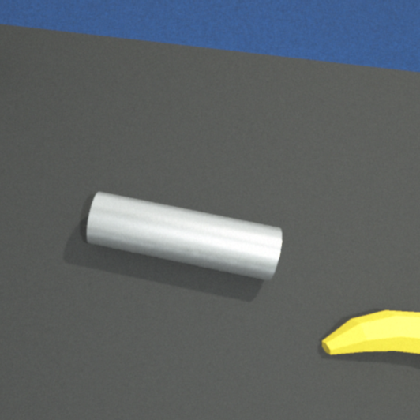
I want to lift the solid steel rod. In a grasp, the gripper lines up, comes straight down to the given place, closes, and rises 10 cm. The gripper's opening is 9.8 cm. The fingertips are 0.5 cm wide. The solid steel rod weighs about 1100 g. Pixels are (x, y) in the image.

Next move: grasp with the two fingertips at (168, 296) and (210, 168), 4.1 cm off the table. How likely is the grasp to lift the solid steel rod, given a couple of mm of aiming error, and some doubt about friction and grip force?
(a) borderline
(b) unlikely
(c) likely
b
